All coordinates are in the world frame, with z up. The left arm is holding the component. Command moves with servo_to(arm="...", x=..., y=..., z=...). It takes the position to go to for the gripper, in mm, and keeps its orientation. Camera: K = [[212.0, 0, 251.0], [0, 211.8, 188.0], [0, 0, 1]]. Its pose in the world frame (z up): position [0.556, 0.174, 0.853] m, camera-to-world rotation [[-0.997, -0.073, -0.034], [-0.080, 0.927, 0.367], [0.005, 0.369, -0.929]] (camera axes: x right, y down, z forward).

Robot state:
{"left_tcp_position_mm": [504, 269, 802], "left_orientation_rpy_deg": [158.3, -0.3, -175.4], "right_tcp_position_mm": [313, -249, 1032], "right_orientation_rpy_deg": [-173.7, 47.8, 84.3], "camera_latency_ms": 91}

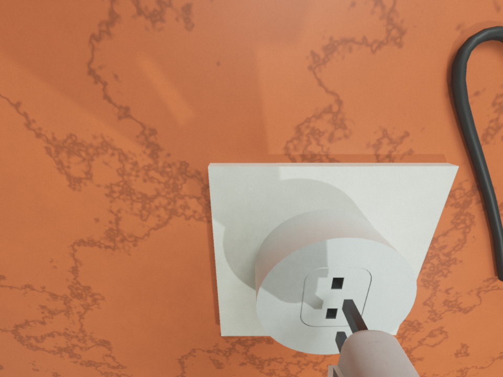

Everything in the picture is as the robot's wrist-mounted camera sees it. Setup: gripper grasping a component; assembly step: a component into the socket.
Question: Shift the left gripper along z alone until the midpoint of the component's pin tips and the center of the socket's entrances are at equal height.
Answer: servo_to(arm="left", x=504, y=269, z=791)
